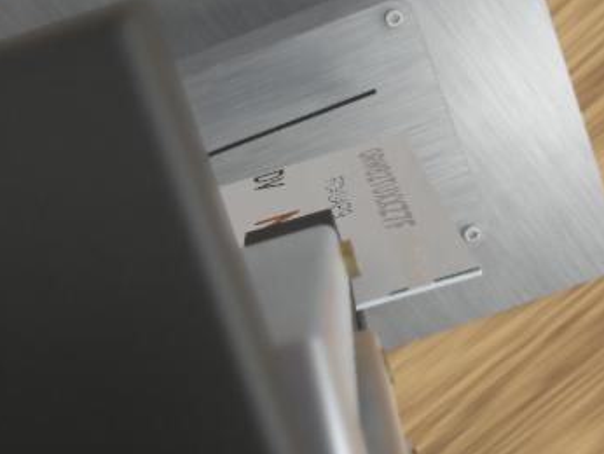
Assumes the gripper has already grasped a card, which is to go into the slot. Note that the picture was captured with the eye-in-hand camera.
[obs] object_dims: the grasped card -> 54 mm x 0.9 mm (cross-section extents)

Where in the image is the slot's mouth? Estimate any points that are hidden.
x=282, y=126
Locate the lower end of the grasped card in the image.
x=296, y=165
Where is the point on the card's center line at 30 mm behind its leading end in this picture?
x=301, y=204
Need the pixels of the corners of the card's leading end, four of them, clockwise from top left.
x=197, y=193, x=396, y=133, x=397, y=136, x=198, y=196
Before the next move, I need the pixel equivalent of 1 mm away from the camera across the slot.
3.5
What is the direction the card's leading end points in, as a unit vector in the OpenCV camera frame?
[0.01, -0.27, 0.96]
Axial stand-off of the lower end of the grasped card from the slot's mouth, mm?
Hard to tell when looking along the axis: probably 7 to 34 mm. A look from the side would help.
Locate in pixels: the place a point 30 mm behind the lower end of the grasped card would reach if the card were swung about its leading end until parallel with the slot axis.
x=300, y=206
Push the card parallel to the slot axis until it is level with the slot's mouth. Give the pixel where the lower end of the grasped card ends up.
x=293, y=136
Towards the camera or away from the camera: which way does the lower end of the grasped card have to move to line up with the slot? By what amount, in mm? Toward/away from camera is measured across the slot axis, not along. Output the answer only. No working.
Towards, 3.0 mm
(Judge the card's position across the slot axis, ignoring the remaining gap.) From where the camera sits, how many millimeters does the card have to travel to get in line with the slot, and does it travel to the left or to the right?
3.0 mm, to the left
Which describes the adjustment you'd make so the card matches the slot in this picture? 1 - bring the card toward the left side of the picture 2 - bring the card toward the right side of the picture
1
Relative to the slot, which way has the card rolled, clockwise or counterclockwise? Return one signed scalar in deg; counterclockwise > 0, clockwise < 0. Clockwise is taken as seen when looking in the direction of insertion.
-4
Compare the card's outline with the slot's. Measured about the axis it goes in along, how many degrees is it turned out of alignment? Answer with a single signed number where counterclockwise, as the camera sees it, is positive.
-4 degrees
